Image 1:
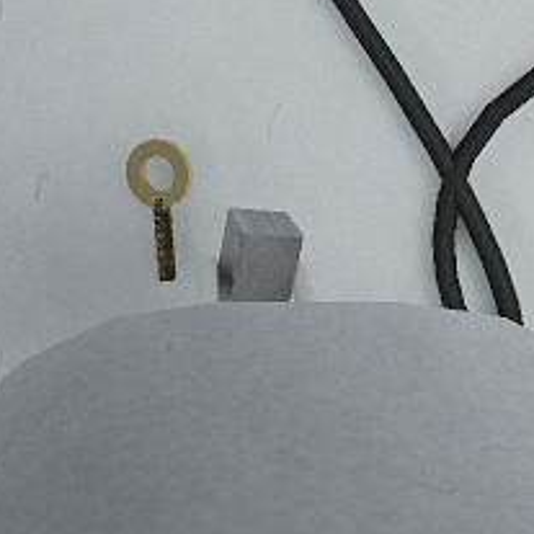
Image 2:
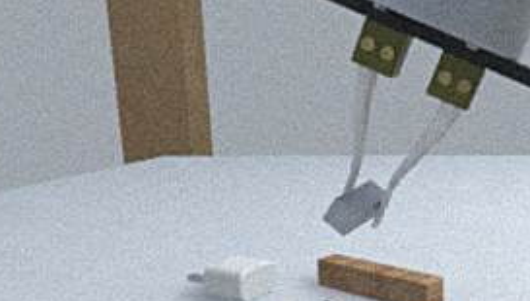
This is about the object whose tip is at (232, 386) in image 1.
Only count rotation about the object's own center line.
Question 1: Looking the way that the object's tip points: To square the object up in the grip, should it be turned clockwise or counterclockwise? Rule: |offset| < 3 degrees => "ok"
Clockwise
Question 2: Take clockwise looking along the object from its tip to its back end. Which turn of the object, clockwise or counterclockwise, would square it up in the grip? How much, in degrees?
Counterclockwise, 11 degrees
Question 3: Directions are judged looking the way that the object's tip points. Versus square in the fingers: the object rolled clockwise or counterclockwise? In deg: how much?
Counterclockwise, 11 degrees
